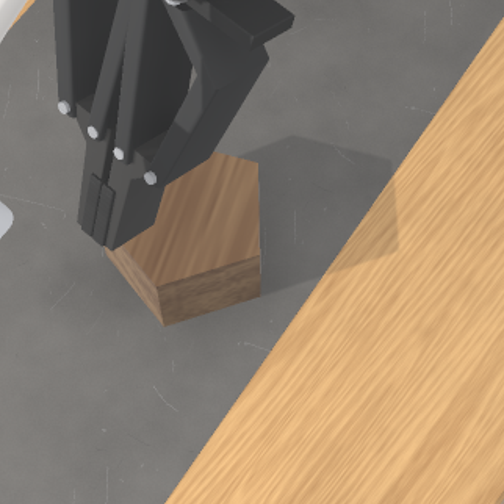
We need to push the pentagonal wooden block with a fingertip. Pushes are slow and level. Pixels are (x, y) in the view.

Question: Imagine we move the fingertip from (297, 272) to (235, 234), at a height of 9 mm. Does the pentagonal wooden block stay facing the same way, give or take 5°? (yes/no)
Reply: no
